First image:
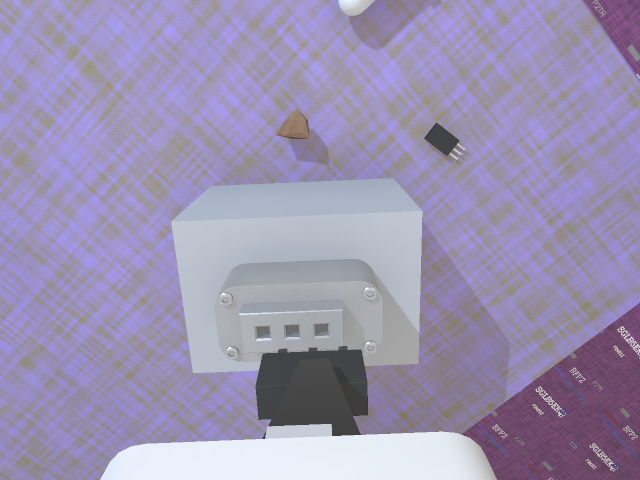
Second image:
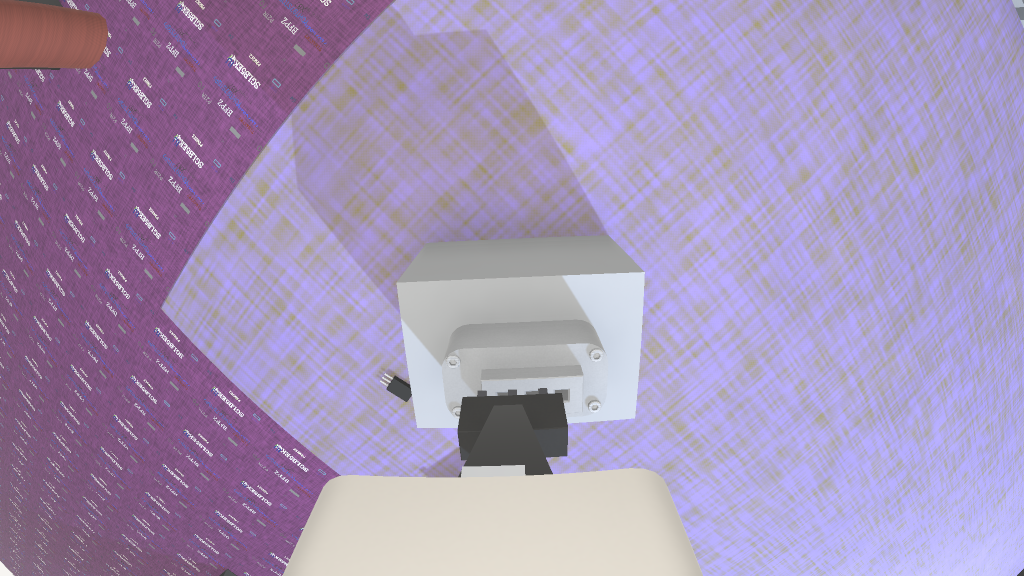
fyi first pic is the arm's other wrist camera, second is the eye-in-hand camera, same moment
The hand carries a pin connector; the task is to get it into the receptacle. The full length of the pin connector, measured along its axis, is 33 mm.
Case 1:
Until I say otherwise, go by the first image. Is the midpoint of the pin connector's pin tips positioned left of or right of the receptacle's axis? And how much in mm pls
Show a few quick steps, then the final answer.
Leading end at (313, 351), receptacle at (292, 332)
Gap along the axis ≈ 5.8 mm
Pushed straight in, it lands at (313, 344)
Its miss has a component of 21.3 px right
Scale that way ≈ 2.43 px/mm
Offset = 21.3 / 2.43 = 8.8 mm
Final answer: 8.8 mm right
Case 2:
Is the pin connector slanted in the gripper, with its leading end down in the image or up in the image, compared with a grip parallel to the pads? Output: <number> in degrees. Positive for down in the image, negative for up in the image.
2
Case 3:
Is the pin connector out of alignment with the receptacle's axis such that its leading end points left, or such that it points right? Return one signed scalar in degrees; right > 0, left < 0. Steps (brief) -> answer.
Leading end at (313, 351)
10 mm back along its center line: (312, 364)
If it were straight, that would be at (312, 365)
The difference has a component of 0.1 px left
At about 2.62 px/mm, that's 0.1 / 2.62 = 0.0 mm
Its rear end leans asin(0.0 / 10) = 0° that way
Final answer: 0
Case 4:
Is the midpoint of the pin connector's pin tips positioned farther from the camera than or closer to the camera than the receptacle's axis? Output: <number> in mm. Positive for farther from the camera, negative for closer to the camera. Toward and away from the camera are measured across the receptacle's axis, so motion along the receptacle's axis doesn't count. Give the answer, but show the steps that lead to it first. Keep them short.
The first image: leading end at (313, 351), receptacle at (292, 332)
The second image: leading end at (512, 393), receptacle at (532, 397)
Let g be the gap along the axis, d the offset away from the first image's camera, and s the offset to the right in the first image
s ≈ 8.8 mm
In the first image it looks 6.9 mm out along the axis: 0.48 g + 0.87 d - 0.04 s = 6.9
In the second image it looks -2.4 mm out along the axis: 0.52 g - 0.85 d - 0.13 s = -2.4
Solving: g = 5.9 mm, d = 5.1 mm
Final answer: 5.1
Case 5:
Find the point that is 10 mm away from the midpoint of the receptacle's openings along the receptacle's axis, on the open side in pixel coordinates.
(291, 344)
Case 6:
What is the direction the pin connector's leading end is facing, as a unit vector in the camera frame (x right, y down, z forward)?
[-0.01, -0.27, 0.96]
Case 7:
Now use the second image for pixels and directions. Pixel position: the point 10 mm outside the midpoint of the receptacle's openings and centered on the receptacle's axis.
(534, 410)
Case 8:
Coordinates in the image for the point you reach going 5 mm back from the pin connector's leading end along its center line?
(512, 400)
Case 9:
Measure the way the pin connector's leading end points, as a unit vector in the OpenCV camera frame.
[-0.01, -0.34, 0.94]
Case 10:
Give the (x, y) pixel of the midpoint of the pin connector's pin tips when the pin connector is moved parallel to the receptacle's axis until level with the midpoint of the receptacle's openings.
(512, 386)
